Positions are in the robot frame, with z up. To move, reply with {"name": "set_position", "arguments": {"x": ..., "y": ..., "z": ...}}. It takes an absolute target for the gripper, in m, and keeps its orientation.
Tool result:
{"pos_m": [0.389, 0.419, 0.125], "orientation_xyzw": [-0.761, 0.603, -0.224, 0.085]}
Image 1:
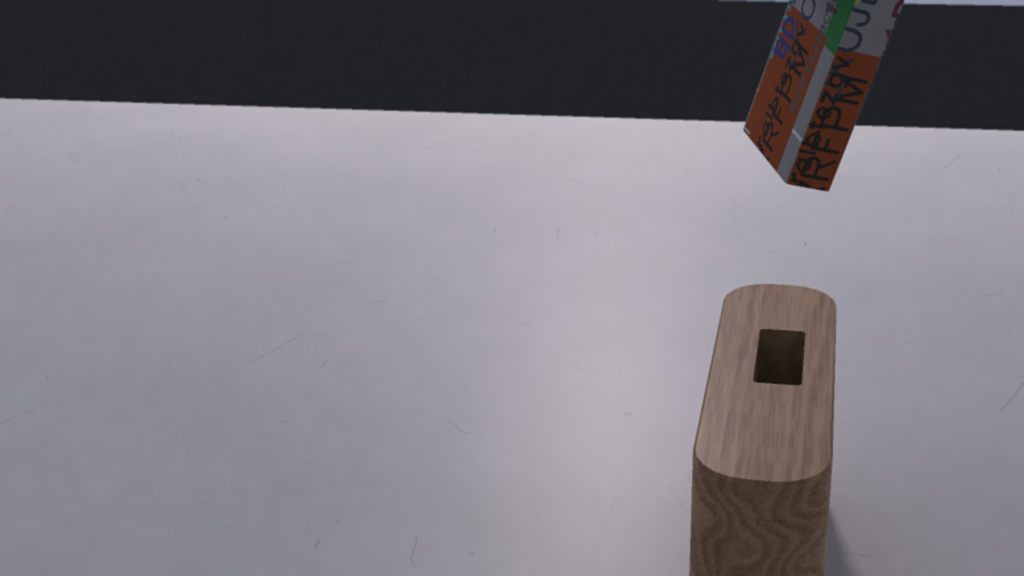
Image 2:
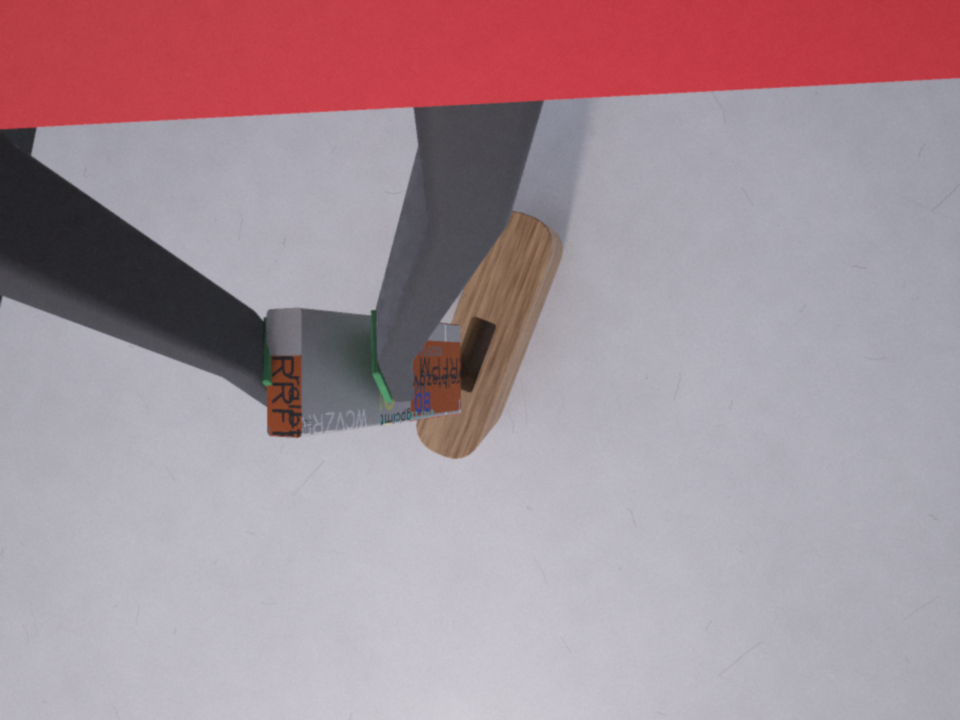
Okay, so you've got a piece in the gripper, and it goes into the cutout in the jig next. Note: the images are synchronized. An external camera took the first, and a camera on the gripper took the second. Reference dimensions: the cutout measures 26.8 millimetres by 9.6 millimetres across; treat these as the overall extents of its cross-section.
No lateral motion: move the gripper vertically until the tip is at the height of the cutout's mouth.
{"name": "set_position", "arguments": {"x": 0.389, "y": 0.419, "z": 0.082}}
